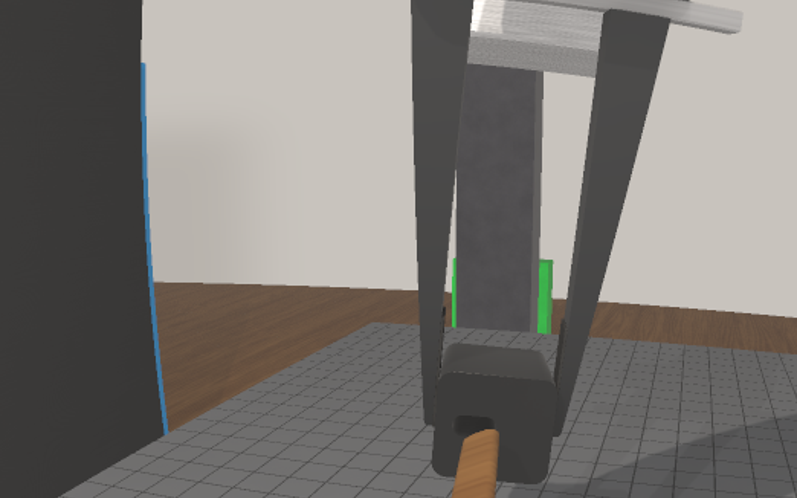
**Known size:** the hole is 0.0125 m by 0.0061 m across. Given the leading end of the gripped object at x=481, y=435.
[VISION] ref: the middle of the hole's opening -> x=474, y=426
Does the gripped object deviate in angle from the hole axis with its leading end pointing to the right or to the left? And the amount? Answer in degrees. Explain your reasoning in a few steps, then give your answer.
Leading end at x=481, y=435
30 mm back along its center line: x=476, y=475
If it were straight, that would be at x=482, y=476
The difference has a component of 6.4 px to the left
At about 4.35 px/mm, that's 6.4 / 4.35 = 1.5 mm
Its back end leans asin(1.5 / 30) = 3° that way, so its leading end points to the right
Answer: 3 degrees right
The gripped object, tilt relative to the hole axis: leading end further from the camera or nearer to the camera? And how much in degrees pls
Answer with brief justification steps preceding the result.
If it were straight, the gripped object would be seen about 18° from end-on
It's seen about 18° from end-on
Its back end leans 18 - 18 = 0°
Answer: 0 degrees
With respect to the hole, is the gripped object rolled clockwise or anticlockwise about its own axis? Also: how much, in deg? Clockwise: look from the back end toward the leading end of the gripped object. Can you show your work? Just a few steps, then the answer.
Across its leading end, its midline runs from x=471, y=438 to x=492, y=431
Matched to the hole, that would run from x=470, y=434 to x=492, y=436
So it's rolled about 26° anticlockwise
Answer: 26 degrees anticlockwise
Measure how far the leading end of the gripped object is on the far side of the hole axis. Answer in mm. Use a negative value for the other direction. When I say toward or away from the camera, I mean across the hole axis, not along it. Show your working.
Leading end at x=481, y=435, hole at x=474, y=426
Gap along the axis ≈ 10.2 mm
Pushed straight in, it lands at x=481, y=423
Its miss has a component of 3.0 px nearer to the camera
Scale that way ≈ 3.42 px/mm
Offset = 3.0 / 3.42 = 0.9 mm
Answer: -0.9
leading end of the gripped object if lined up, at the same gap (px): x=474, y=438
